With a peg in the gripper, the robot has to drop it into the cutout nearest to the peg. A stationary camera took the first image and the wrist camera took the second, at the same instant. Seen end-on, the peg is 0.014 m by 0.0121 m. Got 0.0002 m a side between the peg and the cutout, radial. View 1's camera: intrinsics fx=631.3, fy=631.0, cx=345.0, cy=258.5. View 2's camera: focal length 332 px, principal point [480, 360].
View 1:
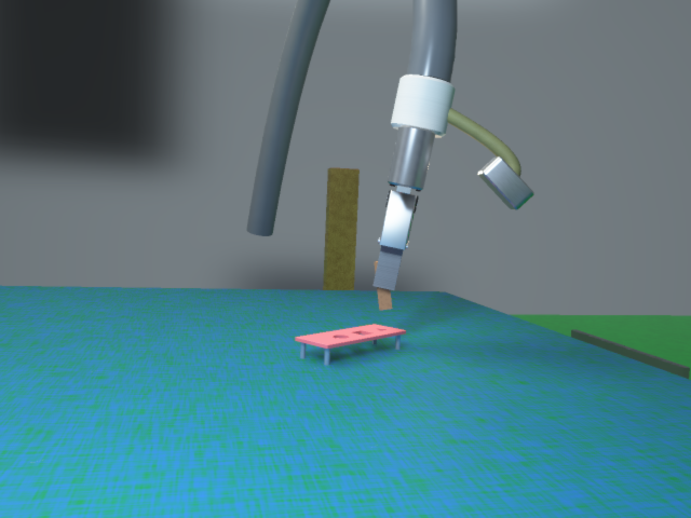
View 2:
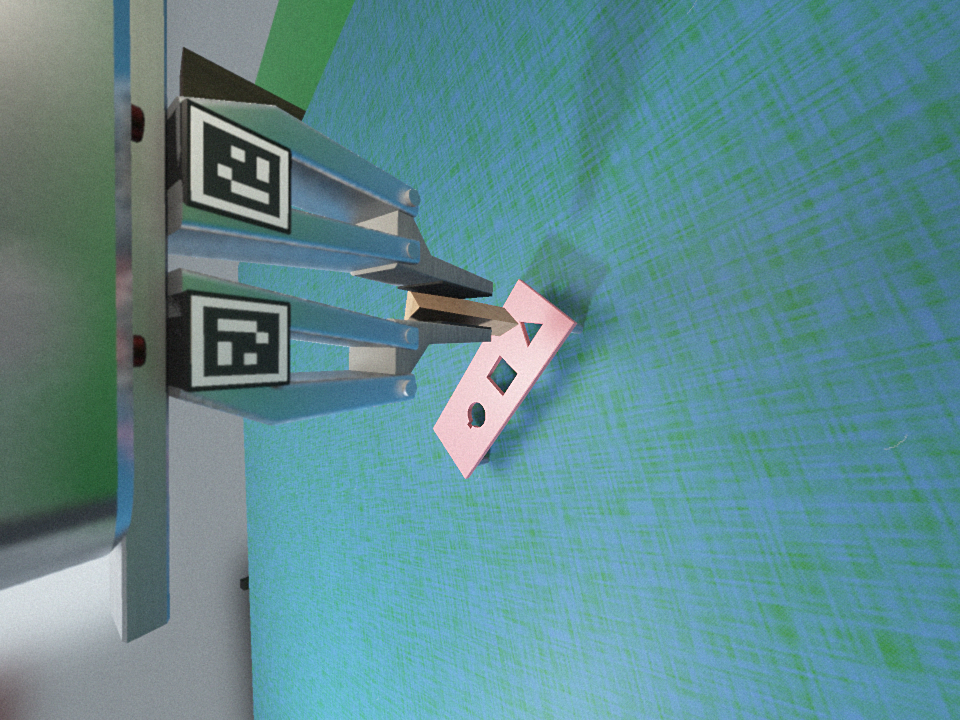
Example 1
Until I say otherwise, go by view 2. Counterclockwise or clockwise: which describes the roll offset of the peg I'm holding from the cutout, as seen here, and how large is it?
Clockwise, 32°.
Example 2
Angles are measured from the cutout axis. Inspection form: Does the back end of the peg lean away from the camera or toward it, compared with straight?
The back end leans 9° away from the camera.
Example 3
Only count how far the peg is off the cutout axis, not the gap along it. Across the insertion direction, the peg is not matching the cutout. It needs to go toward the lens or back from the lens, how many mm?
Back from the lens, 1.5 mm.
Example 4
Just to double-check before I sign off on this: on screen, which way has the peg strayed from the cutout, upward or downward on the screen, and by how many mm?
Upward, 2.1 mm
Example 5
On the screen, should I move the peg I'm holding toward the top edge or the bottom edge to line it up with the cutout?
bottom
